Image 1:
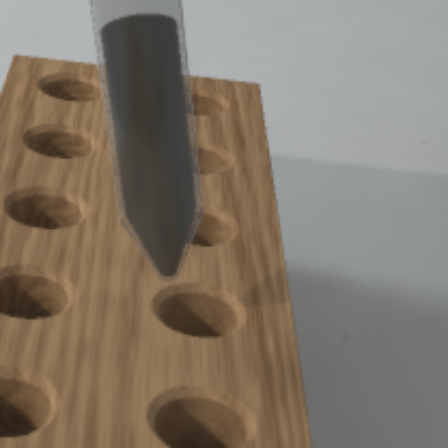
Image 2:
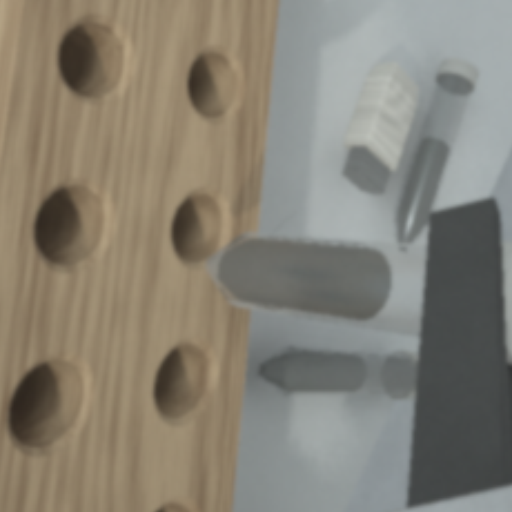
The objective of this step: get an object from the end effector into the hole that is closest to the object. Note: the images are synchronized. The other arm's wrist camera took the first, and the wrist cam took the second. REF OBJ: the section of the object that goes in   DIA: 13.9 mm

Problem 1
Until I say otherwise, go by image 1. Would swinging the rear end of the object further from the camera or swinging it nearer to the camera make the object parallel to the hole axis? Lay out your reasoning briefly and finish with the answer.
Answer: If it were straight, the object would be seen about 58° from end-on
It's seen about 57° from end-on
Its rear end leans 58 - 57 = 1° nearer to the camera, so its tip points further from the camera
Final answer: Further
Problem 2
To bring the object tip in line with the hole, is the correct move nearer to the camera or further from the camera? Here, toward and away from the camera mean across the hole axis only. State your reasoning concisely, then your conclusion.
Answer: Image 1: tip at (168, 276), hole at (199, 309)
Image 2: tip at (213, 265), hole at (202, 228)
Let g be the gap along the axis, d the offset away from image 1's camera, and s the offset to the right in image 1
s ≈ -6.1 mm
In image 1 it looks 4.7 mm out along the axis: 0.83 g + 0.55 d + 0.01 s = 4.7
In image 2 it looks 7.1 mm across the axis (down is positive): -1.0 d + 0.07 s = 7.1
Solving: g = 10.7 mm, d = -7.5 mm
Final answer: Further
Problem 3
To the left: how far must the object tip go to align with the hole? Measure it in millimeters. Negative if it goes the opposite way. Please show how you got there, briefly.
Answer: Tip at (168, 276), hole at (199, 309)
Gap along the axis ≈ 10.7 mm
Pushed straight in, it lands at (161, 327)
Its miss has a component of 34.6 px to the left
Scale that way ≈ 5.67 px/mm
Offset = 34.6 / 5.67 = 6.1 mm
Final answer: -6.1
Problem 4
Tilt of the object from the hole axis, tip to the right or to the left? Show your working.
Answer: Tip at (168, 276)
30 mm back along its center line: (149, 117)
If it were straight, that would be at (192, 117)
The difference has a component of 41.7 px to the left
At about 6.3 px/mm, that's 41.7 / 6.3 = 6.6 mm
Its rear end leans asin(6.6 / 30) = 13° that way, so its tip points to the right
Final answer: Right
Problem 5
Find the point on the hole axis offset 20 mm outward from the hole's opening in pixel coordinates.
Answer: (214, 213)
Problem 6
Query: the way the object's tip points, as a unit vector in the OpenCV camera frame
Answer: [0.09, 0.89, 0.44]
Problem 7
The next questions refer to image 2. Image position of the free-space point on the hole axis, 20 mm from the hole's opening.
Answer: (275, 231)
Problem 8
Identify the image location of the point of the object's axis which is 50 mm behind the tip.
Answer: (384, 285)
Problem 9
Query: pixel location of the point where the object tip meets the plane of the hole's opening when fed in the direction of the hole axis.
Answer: (174, 262)
